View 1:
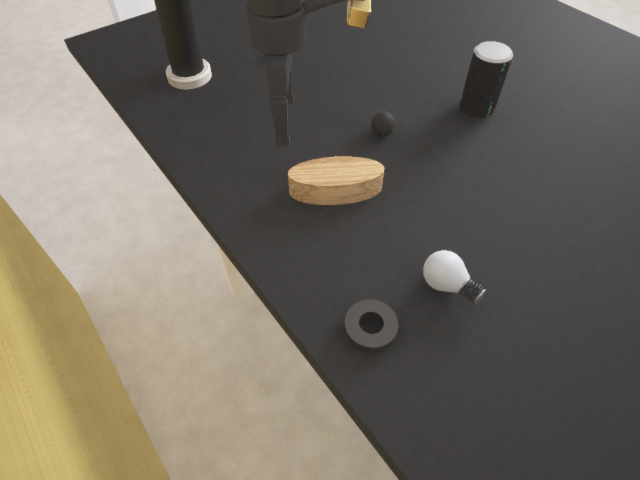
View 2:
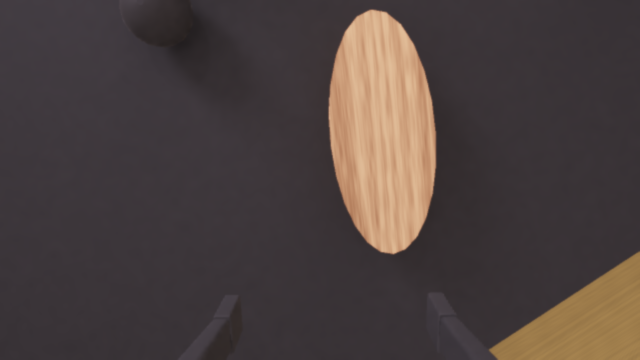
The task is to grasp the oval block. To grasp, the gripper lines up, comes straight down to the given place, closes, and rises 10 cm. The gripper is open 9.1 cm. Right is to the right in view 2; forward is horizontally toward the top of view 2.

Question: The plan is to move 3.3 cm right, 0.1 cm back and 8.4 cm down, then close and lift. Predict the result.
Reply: It slips out as the fingers close.

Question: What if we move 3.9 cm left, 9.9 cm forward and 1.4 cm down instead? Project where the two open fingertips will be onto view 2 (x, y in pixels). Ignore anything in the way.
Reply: (160, 110) and (349, 105)

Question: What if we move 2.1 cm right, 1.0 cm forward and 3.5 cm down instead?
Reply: (289, 264) and (446, 261)
